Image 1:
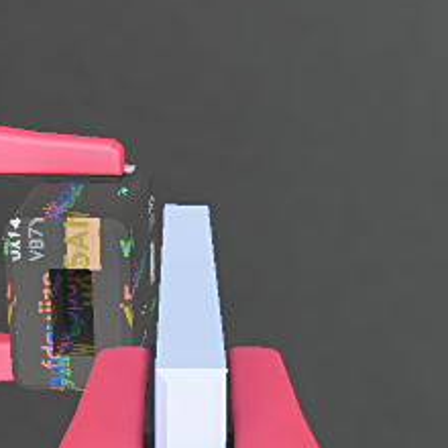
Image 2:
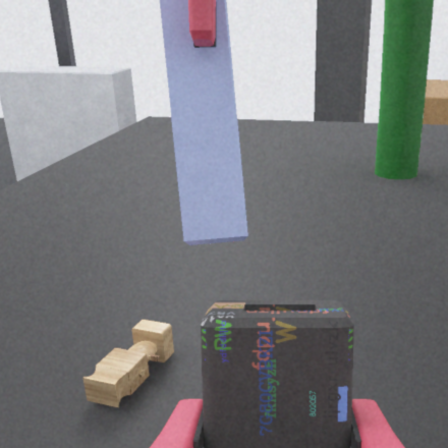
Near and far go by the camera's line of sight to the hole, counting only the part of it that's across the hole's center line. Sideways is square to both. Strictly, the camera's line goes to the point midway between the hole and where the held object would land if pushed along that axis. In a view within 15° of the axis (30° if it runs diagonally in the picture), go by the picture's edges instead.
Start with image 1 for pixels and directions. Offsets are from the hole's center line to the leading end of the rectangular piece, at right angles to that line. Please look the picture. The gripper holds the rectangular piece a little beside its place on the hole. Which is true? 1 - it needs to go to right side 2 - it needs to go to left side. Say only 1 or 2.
2
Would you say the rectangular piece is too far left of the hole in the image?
No
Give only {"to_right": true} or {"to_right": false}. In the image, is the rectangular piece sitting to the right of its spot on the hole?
{"to_right": true}
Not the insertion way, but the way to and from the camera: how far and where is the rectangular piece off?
22.1 mm too close to the camera
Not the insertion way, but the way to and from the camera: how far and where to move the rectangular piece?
22.1 mm farther from the camera
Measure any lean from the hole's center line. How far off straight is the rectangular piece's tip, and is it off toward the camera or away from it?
6°, away from the camera
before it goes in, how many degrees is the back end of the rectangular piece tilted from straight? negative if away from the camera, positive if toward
+6°
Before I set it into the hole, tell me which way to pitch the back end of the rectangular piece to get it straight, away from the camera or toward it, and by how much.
Away from the camera by 6°
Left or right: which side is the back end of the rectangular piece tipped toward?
Right
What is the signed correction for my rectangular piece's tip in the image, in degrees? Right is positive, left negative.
3°
